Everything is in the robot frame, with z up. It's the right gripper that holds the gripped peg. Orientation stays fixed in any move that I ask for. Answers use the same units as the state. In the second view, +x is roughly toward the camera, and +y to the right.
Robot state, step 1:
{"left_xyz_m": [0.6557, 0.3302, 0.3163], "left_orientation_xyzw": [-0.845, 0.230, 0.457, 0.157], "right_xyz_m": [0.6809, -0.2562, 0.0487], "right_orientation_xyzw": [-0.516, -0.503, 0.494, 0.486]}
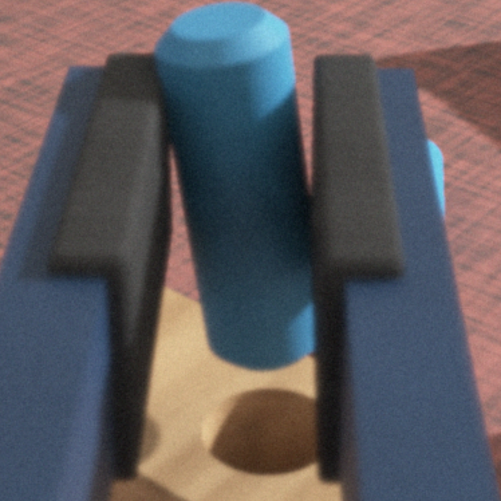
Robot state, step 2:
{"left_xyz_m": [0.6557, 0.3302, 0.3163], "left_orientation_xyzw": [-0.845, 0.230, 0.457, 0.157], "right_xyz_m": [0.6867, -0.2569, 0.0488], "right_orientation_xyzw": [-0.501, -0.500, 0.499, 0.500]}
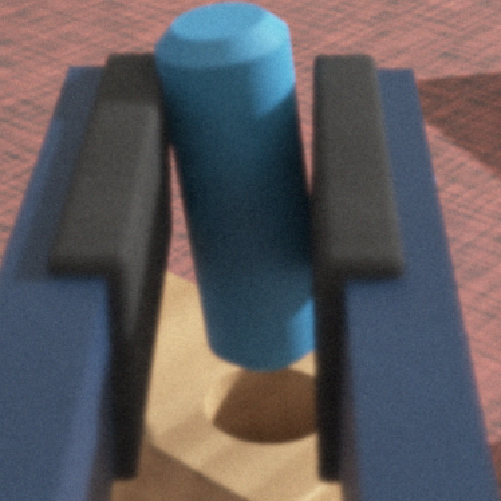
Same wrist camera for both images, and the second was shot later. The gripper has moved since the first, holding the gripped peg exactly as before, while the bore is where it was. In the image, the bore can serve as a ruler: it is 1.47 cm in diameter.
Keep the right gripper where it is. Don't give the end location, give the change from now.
[0.0000, 0.0000, 0.0000]
